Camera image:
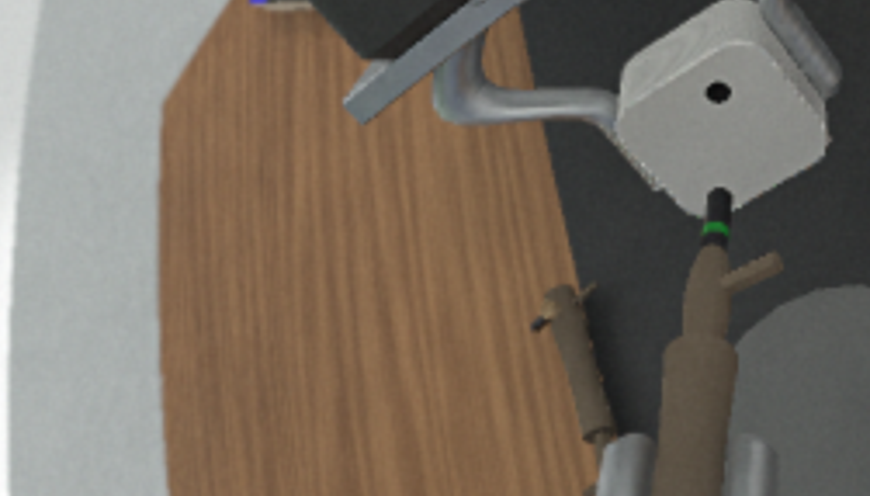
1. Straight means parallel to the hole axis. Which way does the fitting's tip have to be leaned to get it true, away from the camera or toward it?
Away
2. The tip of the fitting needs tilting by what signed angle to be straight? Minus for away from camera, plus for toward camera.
-3°
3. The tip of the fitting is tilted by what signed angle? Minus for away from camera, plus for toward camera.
+3°
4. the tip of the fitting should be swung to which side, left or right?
left
